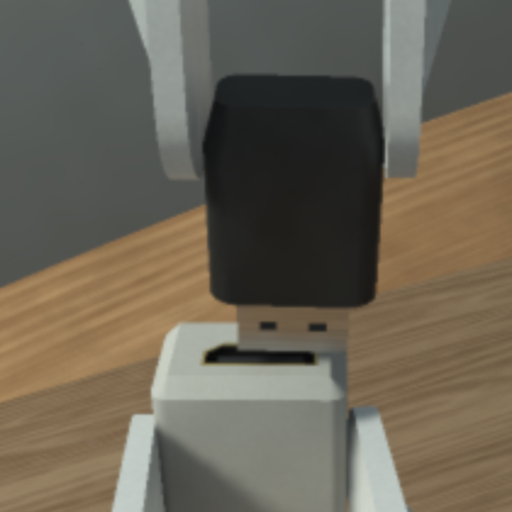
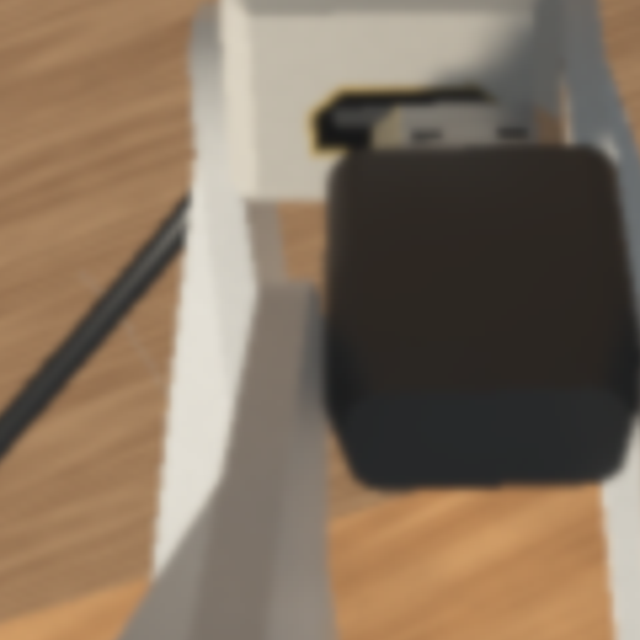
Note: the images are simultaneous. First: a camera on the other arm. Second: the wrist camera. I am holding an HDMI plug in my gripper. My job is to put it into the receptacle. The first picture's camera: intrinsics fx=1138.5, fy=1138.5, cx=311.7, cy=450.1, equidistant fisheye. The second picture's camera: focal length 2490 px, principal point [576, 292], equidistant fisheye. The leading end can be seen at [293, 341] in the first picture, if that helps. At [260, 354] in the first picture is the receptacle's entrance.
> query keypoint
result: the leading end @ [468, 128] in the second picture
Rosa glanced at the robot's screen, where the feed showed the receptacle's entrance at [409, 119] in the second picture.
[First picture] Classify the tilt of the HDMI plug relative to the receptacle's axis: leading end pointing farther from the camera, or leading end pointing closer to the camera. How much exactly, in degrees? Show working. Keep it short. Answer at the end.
If it were straight, the HDMI plug would be seen about 60° from end-on
It's seen about 50° from end-on
Its back end leans 60 - 50 = 10° closer to the camera, so its leading end points farther from the camera
Answer: farther, 10°
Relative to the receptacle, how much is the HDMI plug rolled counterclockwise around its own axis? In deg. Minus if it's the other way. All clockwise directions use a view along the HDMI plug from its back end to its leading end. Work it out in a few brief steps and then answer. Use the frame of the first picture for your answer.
Across its leading end, its midline runs from [239, 340] to [347, 343]
Matched to the receptacle, that would run from [239, 340] to [347, 343]
So it's rolled about 0°
Answer: 0
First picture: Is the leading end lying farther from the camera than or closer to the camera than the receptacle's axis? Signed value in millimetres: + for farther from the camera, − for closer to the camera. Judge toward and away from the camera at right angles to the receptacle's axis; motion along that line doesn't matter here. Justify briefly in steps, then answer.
The first picture: leading end at [293, 341], receptacle at [260, 354]
The second picture: leading end at [468, 128], receptacle at [409, 119]
Let g be the gap along the axis, d the offset away from the first picture's camera, and s the offset to the right in the first picture
s ≈ 4.4 mm
In the first picture it looks 1.5 mm out along the axis: 0.86 g + 0.52 d - 0.01 s = 1.5
In the second picture it looks 0.4 mm out along the axis: 0.39 g - 0.91 d - 0.13 s = 0.4
Solving: g = 1.9 mm, d = -0.2 mm
Answer: -0.2
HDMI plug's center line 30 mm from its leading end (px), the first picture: [294, 138]
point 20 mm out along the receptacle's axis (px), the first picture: [254, 214]
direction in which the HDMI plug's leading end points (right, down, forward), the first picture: [-0.01, 0.71, 0.71]
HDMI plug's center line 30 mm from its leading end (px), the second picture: [483, 379]
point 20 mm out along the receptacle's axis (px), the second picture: [402, 236]
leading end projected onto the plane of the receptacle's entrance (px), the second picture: [468, 118]
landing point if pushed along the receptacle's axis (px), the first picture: [293, 354]
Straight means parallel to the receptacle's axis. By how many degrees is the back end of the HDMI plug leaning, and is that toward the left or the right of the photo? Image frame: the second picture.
2°, toward the right.
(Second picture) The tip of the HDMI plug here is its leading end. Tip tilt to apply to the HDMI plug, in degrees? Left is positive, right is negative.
-2°
